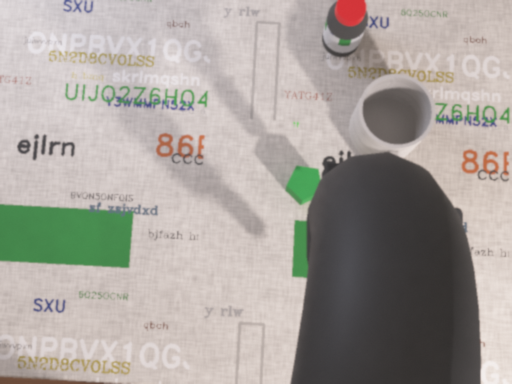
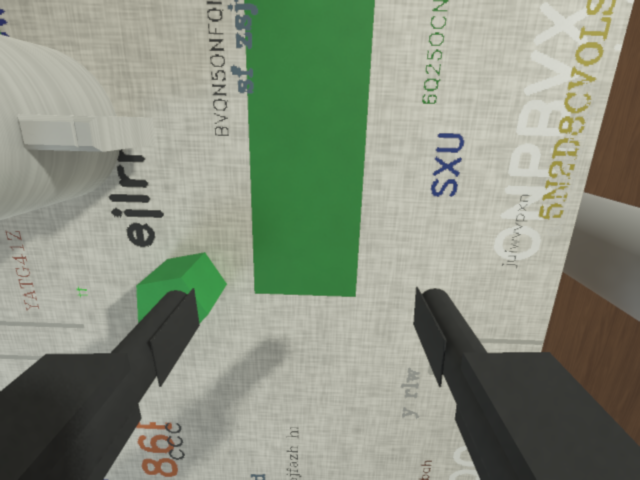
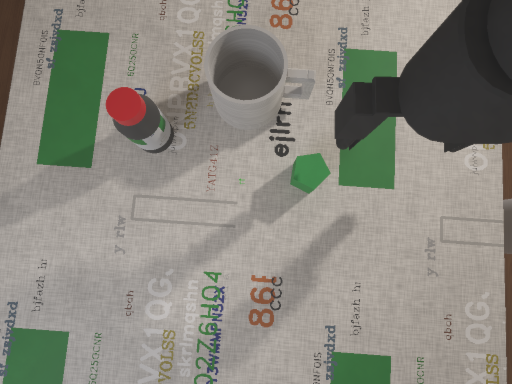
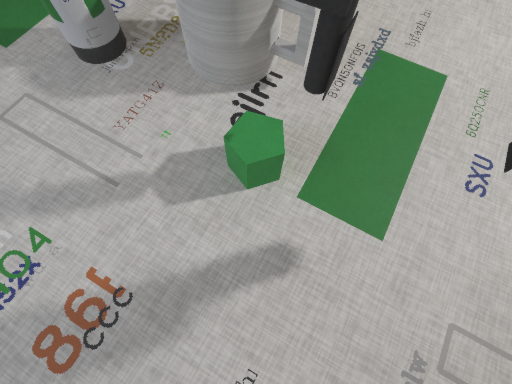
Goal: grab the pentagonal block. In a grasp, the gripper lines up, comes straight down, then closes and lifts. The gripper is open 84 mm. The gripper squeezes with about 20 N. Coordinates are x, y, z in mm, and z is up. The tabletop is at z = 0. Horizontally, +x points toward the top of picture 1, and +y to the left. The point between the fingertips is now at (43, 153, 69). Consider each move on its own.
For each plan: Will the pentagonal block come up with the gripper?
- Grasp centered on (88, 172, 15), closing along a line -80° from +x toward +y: No
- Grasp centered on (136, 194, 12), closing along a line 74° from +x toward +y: No
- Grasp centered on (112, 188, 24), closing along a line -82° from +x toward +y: Yes
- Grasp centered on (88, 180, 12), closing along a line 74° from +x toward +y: No
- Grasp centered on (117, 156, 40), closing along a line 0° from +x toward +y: No
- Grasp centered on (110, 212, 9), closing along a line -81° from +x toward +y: No
